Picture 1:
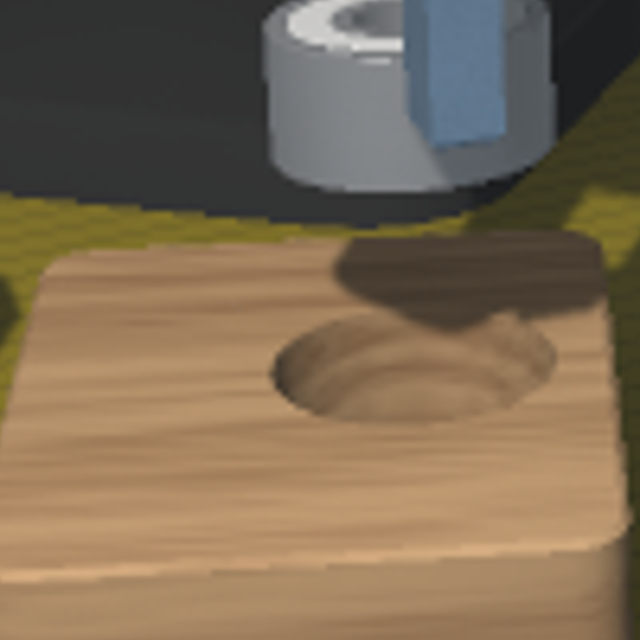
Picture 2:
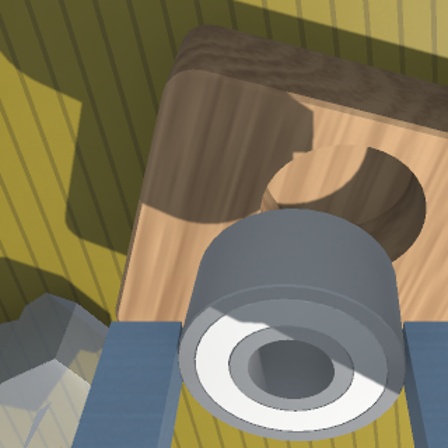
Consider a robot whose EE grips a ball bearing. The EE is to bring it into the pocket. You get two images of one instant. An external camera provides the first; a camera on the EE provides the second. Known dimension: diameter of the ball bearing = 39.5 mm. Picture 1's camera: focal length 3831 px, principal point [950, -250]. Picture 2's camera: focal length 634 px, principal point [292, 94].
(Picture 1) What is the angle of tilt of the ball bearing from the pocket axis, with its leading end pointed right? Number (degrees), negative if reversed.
0.8

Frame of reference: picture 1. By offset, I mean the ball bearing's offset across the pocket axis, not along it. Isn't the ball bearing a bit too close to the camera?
No

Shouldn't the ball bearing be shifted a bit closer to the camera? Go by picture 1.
Yes

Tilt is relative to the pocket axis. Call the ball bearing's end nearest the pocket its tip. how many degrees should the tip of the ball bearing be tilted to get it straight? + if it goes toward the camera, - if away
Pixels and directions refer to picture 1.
-3.1°

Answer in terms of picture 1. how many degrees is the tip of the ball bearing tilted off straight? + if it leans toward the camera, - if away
+3.1°

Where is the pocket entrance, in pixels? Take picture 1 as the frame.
[414, 364]

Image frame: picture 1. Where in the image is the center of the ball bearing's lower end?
[413, 146]

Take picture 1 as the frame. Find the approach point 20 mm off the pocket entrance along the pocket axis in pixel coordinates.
[409, 231]

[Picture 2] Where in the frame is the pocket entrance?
[343, 214]

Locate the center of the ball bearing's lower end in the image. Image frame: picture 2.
[296, 287]

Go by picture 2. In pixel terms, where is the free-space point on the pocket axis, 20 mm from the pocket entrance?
[349, 274]

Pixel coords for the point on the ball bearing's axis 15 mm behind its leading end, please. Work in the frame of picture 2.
[292, 350]

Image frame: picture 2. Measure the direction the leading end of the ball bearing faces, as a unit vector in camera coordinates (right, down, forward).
[0.06, -0.47, 0.88]

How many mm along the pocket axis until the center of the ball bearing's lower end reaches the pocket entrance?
28 mm

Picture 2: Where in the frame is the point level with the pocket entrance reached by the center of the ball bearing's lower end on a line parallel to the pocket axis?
[295, 200]

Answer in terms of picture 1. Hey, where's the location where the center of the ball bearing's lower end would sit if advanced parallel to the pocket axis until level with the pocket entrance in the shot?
[420, 328]

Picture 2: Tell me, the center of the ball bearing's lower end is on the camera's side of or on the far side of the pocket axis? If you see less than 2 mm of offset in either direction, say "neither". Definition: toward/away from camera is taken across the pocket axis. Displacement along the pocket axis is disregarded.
Camera's side

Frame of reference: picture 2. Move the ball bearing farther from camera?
Yes

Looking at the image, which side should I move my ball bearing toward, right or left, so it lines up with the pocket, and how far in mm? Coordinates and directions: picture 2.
Right, 11 mm
